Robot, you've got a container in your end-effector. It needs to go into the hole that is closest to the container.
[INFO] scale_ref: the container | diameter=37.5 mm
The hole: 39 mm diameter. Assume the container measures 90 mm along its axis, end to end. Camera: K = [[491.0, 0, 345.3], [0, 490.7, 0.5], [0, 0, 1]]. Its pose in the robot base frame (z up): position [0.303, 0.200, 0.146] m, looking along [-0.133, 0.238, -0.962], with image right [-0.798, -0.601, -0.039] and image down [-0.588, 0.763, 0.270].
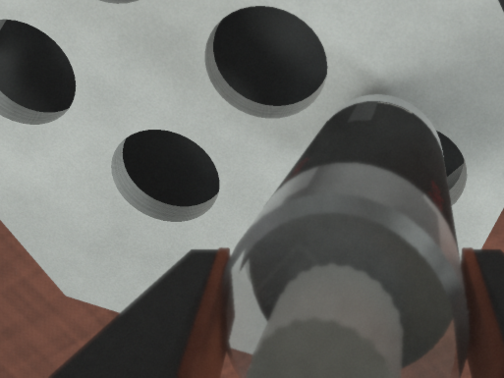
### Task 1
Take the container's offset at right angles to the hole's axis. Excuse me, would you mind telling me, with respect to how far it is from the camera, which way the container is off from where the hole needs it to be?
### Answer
Too near the camera
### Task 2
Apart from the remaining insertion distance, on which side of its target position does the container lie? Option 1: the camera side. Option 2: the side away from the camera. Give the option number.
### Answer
1
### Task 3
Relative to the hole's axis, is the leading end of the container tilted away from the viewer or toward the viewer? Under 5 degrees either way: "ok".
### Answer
Away
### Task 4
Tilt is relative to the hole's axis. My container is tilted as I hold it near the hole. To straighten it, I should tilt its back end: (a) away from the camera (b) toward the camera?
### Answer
a
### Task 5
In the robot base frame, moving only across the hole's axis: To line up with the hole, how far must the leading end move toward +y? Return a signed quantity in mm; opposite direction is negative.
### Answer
6
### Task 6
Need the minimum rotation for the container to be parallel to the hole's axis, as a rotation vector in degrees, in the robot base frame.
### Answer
[-13, -14, 1]
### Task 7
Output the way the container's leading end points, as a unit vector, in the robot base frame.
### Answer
[-0.24, 0.14, -0.96]
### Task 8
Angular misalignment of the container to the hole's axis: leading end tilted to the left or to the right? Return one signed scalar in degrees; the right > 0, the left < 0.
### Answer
3
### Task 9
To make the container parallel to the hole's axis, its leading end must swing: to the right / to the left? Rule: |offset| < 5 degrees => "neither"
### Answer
neither
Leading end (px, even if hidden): [379, 154]
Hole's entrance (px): [406, 174]
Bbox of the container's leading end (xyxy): [325, 100, 435, 209]
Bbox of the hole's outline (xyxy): [348, 123, 466, 221]
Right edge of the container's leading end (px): [435, 157]
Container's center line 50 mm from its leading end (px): [360, 234]
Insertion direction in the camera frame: [0.09, -0.33, 0.94]
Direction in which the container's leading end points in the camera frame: [0.15, -0.01, 0.99]
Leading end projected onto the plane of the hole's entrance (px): [380, 134]
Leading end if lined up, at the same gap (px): [407, 196]
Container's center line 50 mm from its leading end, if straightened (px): [373, 305]
